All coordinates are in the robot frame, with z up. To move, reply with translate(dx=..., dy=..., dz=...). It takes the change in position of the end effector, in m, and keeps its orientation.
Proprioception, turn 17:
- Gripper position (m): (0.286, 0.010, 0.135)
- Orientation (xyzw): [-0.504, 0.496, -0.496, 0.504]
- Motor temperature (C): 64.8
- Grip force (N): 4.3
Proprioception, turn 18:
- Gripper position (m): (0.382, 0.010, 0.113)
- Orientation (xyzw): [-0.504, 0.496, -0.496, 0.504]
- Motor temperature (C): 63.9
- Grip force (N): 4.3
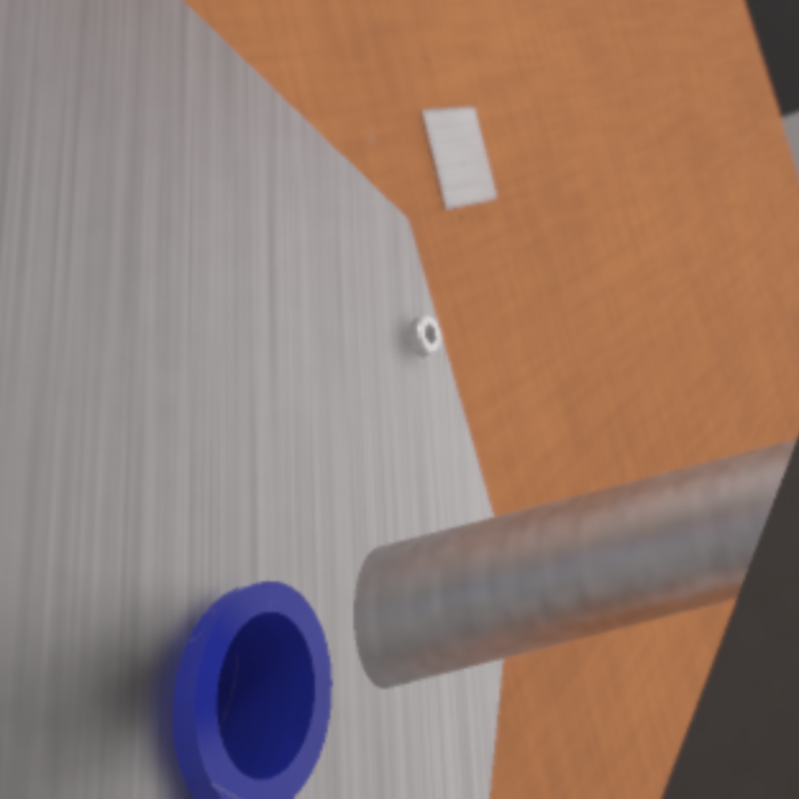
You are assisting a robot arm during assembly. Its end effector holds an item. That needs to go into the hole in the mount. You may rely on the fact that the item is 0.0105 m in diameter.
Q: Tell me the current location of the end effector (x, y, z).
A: (0.382, 0.010, 0.113)
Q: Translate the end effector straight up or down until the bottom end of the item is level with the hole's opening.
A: translate(dx=0.000, dy=0.000, dz=-0.009)
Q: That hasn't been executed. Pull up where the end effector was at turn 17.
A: (0.286, 0.010, 0.135)
